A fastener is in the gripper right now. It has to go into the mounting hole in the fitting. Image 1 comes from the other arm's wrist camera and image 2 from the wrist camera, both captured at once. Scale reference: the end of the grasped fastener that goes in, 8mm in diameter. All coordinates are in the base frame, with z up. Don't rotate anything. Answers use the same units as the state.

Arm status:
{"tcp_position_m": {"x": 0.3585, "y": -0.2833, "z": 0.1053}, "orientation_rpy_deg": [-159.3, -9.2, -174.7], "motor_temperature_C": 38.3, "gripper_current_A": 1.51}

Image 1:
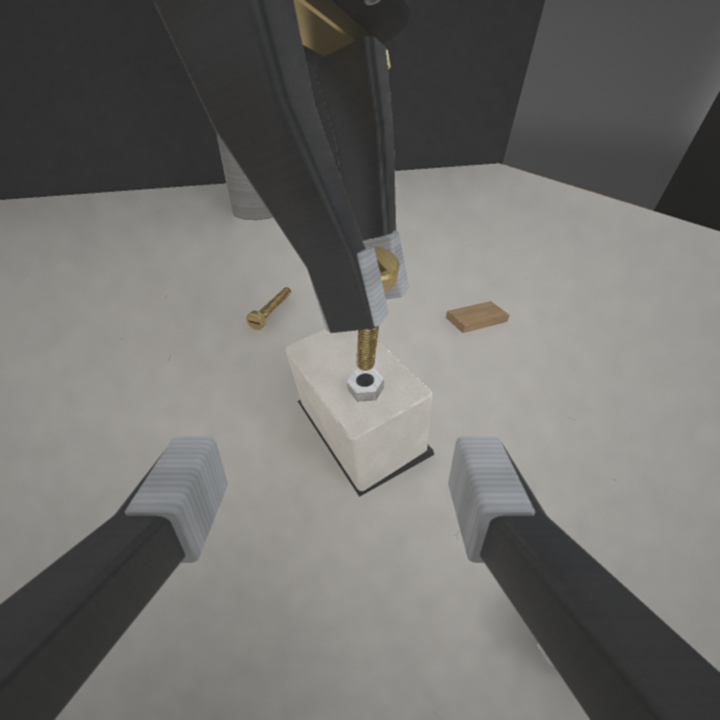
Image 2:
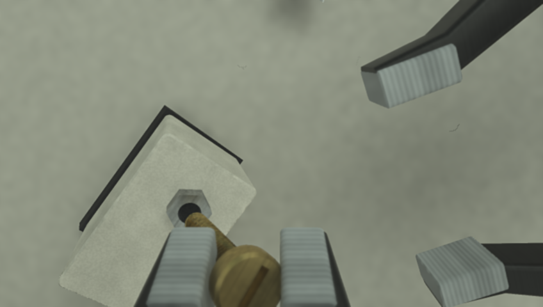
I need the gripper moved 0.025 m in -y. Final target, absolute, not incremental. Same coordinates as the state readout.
{"x": 0.3585, "y": -0.3083, "z": 0.1053}
